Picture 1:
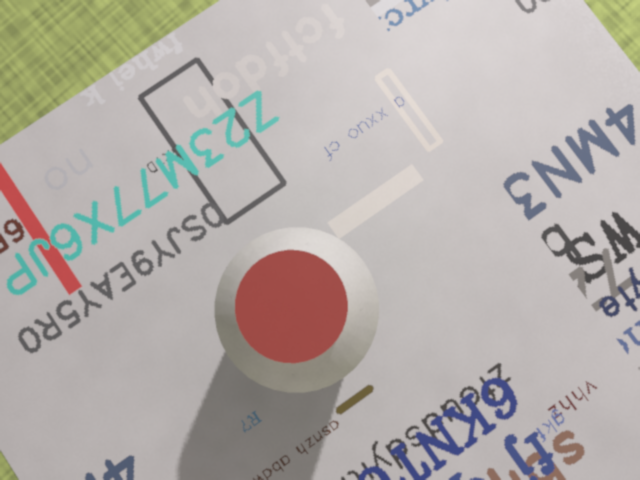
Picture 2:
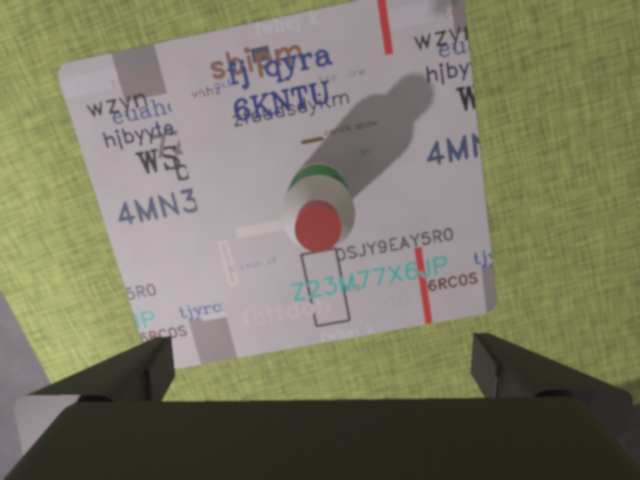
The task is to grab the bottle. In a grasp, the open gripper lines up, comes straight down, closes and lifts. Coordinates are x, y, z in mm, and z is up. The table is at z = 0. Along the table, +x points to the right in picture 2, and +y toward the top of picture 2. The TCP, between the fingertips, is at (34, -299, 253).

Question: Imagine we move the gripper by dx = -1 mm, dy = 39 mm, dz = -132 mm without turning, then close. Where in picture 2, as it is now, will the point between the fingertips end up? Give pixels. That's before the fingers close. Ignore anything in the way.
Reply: (319, 192)

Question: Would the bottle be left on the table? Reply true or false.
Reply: true

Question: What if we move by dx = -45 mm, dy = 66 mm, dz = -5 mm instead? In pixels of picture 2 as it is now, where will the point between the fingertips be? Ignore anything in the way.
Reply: (191, 174)

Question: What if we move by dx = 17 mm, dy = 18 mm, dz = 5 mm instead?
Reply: (372, 316)

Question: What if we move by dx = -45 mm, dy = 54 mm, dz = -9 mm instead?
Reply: (196, 204)

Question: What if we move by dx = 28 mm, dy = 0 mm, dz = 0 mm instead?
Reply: (397, 354)

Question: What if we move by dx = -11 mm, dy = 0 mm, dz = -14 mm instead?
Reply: (293, 337)

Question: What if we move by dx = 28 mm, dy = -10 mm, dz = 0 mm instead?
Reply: (397, 378)
